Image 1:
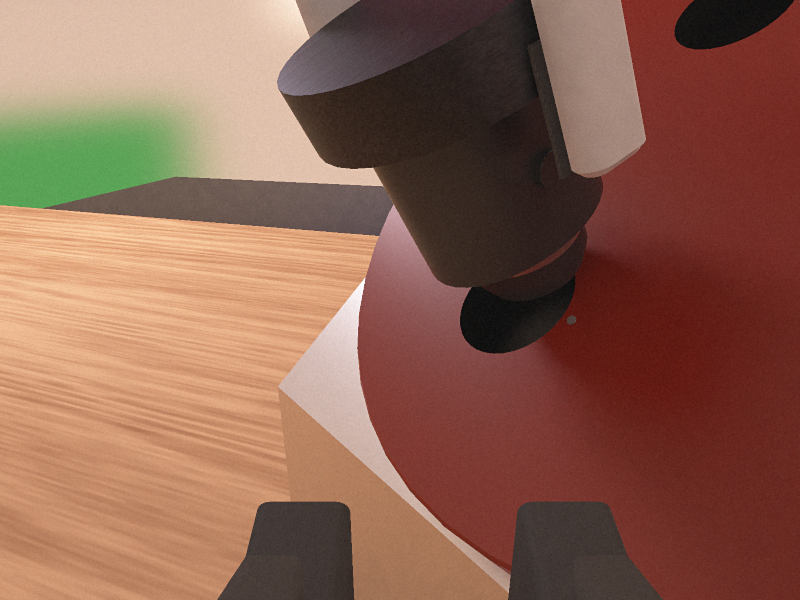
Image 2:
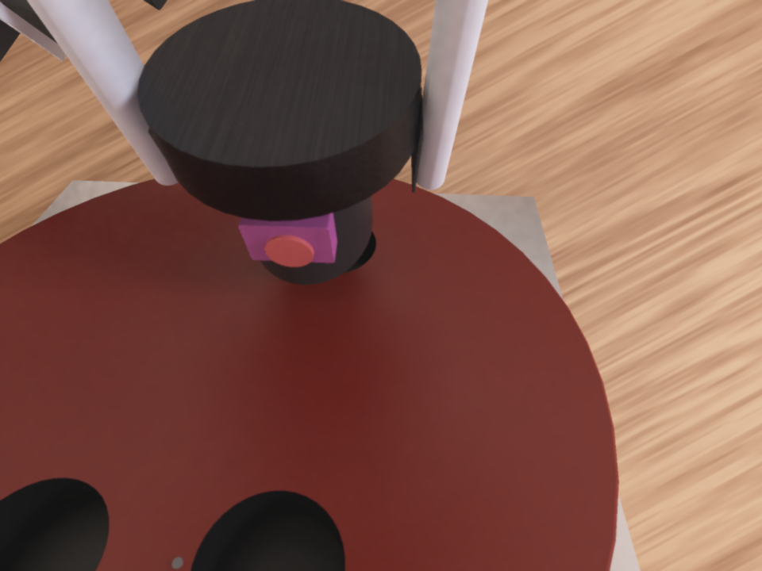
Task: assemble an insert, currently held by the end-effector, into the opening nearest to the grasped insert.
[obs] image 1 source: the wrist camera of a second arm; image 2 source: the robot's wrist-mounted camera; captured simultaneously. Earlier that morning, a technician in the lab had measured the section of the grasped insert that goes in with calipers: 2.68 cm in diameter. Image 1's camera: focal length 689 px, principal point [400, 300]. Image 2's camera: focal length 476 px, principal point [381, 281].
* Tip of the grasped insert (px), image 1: [535, 267]
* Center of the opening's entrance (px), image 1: [515, 298]
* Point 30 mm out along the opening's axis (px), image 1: [445, 215]
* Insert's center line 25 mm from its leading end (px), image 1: [495, 178]
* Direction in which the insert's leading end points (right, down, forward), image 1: [0.44, 0.72, 0.54]
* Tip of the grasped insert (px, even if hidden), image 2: [319, 250]
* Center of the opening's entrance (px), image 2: [331, 243]
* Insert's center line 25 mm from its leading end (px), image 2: [308, 196]
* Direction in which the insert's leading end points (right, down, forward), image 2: [0.01, 0.54, 0.84]
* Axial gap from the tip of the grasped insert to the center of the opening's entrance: 3.5 mm
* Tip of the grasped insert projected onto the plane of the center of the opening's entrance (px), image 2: [320, 258]
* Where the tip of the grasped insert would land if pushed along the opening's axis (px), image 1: [542, 276]
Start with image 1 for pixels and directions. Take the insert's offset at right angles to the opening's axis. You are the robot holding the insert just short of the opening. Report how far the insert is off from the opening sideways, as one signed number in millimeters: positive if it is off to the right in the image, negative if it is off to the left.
+8.1 mm
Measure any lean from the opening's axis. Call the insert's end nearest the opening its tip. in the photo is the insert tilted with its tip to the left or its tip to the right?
left
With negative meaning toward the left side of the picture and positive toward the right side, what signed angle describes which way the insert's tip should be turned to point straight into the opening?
+11°
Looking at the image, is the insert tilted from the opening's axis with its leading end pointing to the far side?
No
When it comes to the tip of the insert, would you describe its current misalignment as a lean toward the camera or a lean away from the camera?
Toward
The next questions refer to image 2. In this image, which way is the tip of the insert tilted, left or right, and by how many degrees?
Right, 3 degrees
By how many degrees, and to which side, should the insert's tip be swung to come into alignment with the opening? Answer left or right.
3 degrees, left
